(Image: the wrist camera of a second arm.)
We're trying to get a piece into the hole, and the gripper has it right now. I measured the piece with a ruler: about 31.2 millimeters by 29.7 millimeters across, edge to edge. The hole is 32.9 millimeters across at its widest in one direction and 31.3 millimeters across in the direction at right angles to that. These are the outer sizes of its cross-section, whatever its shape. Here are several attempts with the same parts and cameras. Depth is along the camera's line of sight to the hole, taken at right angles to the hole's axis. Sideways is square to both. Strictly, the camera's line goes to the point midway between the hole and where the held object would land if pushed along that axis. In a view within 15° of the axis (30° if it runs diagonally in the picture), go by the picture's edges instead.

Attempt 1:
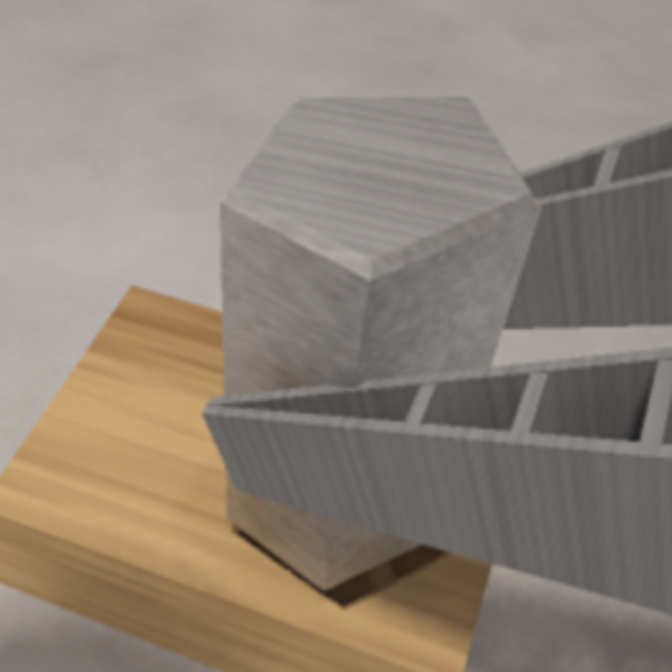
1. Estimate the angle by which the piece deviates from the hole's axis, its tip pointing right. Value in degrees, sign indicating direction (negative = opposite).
5.4

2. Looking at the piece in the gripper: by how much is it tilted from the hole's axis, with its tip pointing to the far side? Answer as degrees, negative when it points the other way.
3.2

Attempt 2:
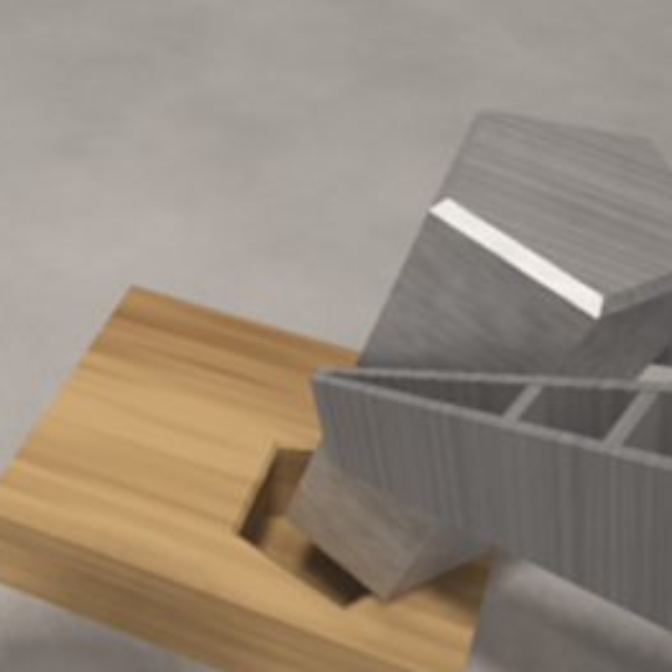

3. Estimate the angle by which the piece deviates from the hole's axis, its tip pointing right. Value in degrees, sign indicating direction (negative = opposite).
-7.2

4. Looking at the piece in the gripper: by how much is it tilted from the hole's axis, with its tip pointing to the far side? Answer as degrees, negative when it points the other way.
1.1

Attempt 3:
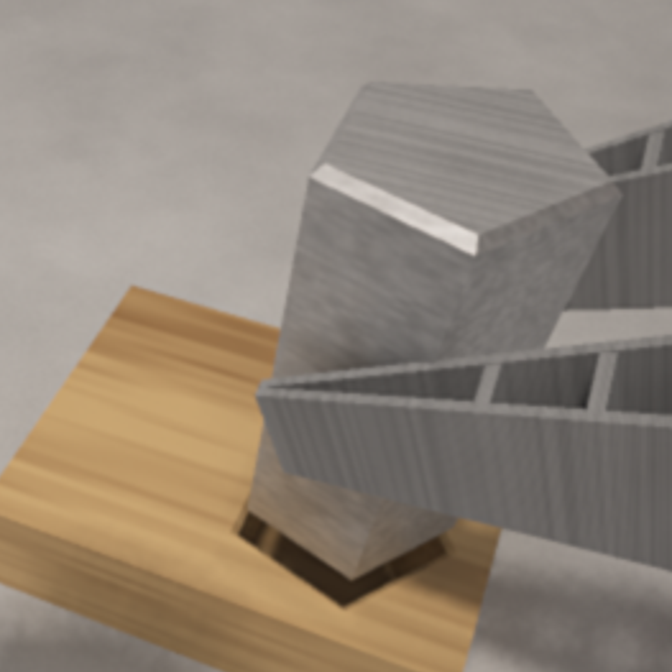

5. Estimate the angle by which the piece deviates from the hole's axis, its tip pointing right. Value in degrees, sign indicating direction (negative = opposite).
0.0

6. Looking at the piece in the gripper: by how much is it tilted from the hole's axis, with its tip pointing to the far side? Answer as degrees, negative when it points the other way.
0.0

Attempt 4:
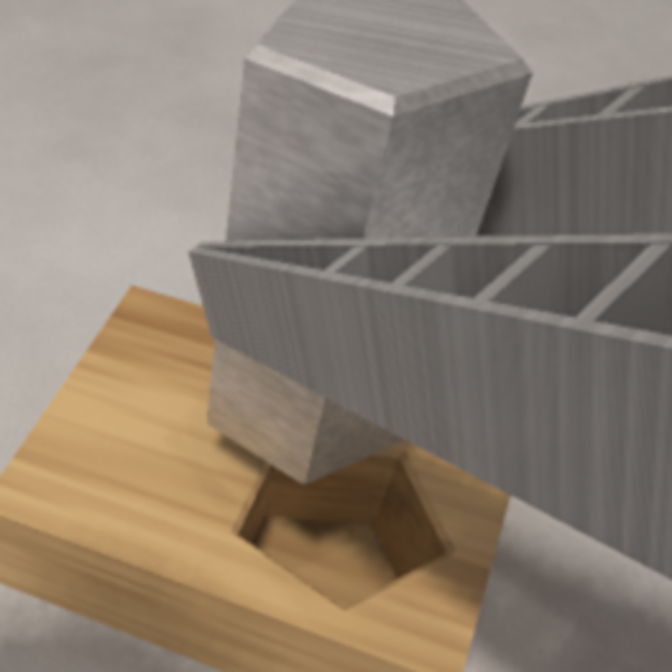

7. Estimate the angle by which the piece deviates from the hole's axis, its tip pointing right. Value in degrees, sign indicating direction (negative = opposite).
0.8

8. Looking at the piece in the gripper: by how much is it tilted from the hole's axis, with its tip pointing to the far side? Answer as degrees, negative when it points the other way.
-2.8

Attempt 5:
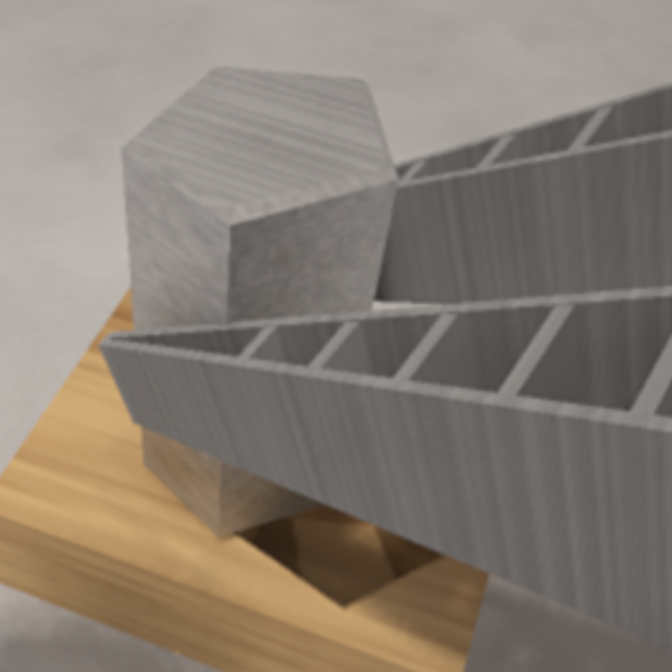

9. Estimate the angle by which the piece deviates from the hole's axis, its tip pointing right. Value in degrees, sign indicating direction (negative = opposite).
3.5

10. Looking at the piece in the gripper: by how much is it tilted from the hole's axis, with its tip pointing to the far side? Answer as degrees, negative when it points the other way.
1.3

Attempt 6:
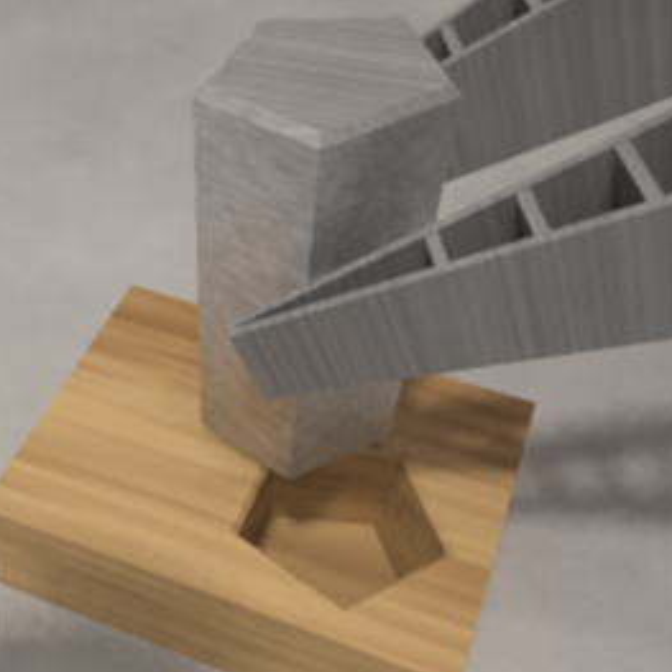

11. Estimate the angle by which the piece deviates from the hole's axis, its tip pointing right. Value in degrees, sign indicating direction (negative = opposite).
5.2

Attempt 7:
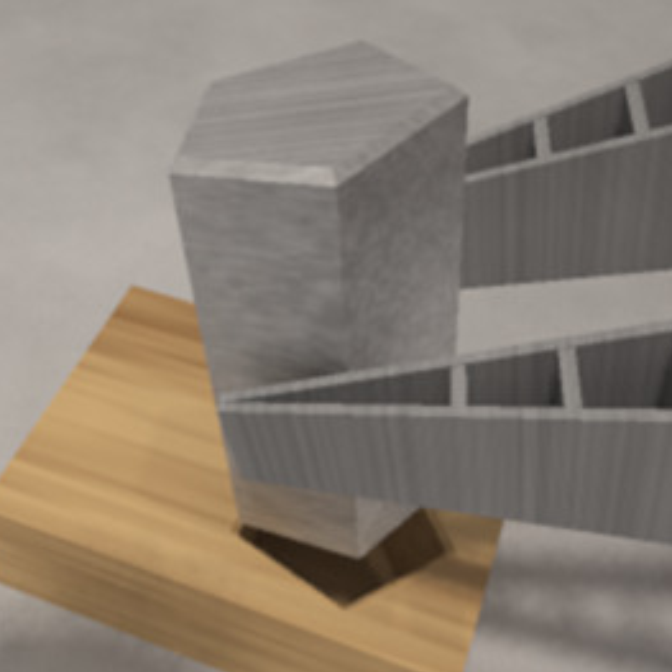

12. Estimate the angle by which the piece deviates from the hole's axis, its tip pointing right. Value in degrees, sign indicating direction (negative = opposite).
14.8

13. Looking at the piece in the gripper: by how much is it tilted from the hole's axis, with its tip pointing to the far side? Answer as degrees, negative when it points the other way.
-1.1
